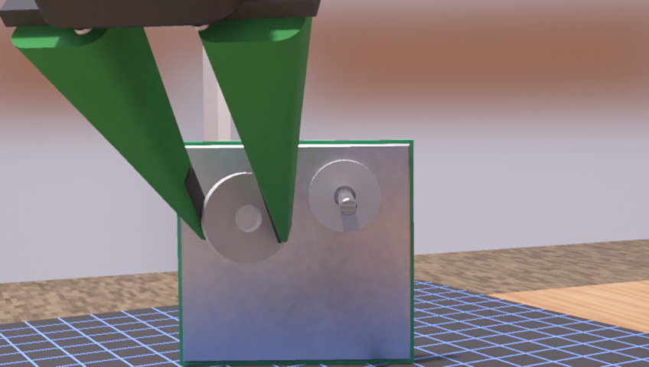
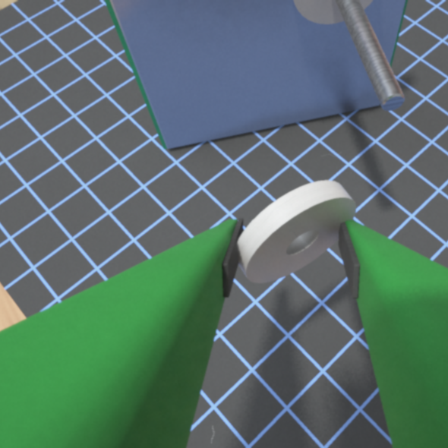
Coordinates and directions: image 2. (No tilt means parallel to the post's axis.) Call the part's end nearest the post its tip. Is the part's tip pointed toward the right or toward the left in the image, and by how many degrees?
Toward the left, 17°
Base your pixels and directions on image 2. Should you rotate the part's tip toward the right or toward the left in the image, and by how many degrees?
Toward the right, 17°
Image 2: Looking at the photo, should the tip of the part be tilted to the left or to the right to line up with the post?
To the right.
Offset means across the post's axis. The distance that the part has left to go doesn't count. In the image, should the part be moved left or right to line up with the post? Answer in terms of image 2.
Right
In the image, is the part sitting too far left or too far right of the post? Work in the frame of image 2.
Left
